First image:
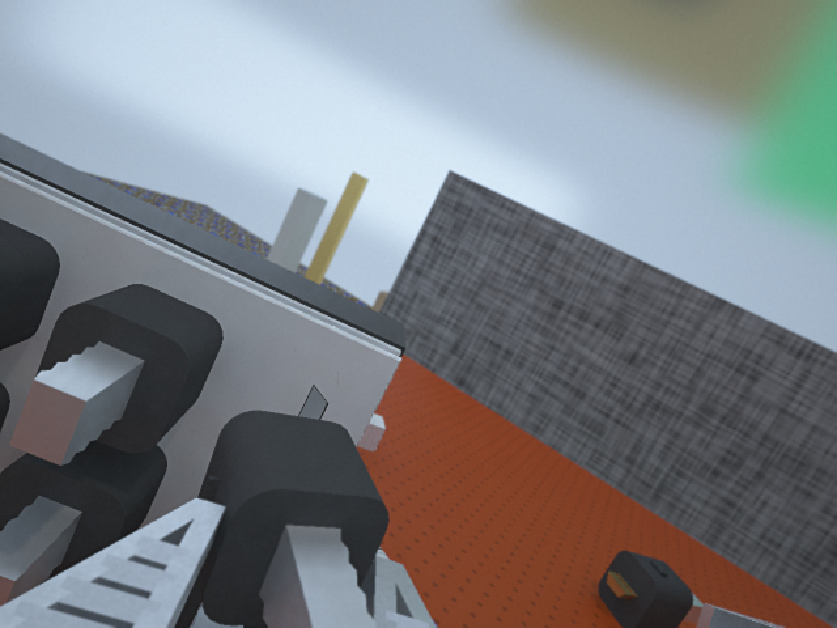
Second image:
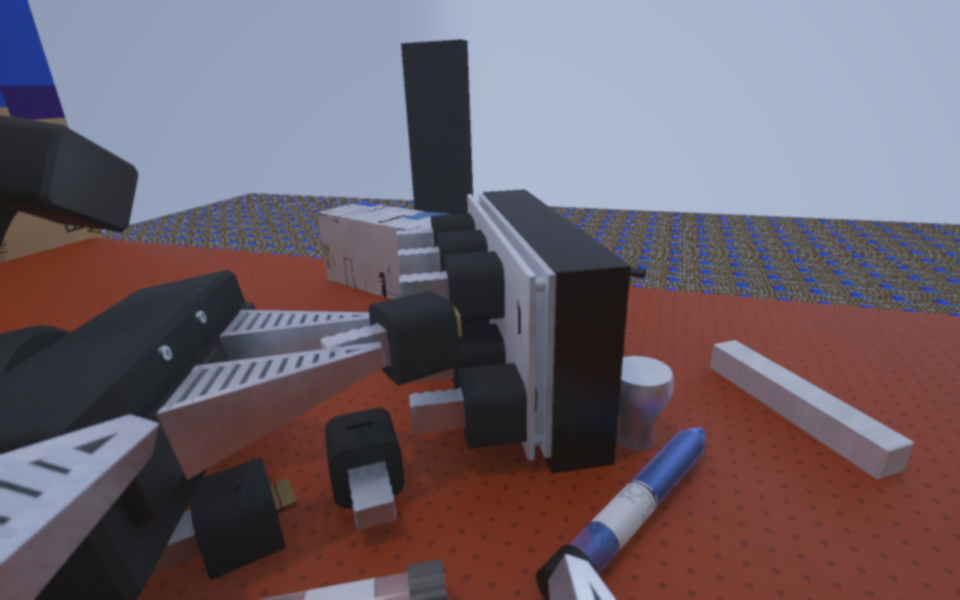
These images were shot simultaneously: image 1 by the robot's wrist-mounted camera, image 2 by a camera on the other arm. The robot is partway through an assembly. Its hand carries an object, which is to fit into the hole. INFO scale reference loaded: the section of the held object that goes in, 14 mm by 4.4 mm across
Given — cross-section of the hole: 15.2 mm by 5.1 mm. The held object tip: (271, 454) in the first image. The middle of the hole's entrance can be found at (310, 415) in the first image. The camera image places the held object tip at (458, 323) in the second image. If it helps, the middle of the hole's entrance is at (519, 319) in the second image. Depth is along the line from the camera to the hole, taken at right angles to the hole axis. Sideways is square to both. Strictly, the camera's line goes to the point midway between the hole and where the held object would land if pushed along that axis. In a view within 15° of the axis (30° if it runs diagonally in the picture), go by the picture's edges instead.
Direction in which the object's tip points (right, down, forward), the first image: [-0.38, -0.37, 0.85]
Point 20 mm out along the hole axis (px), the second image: (469, 324)
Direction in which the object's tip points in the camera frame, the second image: [0.85, -0.22, 0.47]
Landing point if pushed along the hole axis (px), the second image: (516, 317)
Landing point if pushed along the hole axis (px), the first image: (290, 411)
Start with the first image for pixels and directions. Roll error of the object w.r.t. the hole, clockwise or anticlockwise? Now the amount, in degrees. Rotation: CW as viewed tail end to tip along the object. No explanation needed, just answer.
Anticlockwise, 5°
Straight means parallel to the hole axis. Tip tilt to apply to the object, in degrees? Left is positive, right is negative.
-22°
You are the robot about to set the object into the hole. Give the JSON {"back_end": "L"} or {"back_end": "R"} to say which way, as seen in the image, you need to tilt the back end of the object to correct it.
{"back_end": "L"}
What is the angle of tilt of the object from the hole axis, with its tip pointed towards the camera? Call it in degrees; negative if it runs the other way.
1
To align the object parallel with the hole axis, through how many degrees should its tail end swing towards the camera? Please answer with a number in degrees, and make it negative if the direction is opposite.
1
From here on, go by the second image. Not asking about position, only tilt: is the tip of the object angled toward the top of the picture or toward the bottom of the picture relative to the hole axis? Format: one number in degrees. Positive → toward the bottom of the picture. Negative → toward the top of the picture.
-9
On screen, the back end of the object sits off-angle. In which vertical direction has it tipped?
Down
